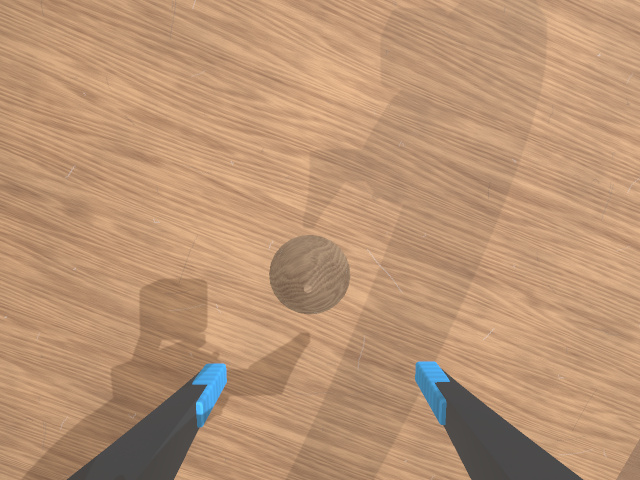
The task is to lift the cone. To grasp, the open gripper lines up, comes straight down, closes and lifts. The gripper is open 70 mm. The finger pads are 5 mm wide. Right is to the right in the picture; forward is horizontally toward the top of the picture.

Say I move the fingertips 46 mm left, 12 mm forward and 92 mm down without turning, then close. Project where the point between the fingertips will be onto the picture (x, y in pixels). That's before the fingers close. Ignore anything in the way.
[256, 278]

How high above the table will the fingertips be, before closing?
20 mm

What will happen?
A finger hits the cone on the way in.

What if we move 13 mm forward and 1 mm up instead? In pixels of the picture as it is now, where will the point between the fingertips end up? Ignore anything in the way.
[320, 340]

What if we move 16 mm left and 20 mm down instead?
[284, 344]

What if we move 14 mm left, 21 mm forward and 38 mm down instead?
[292, 286]

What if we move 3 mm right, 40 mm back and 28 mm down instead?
[326, 413]
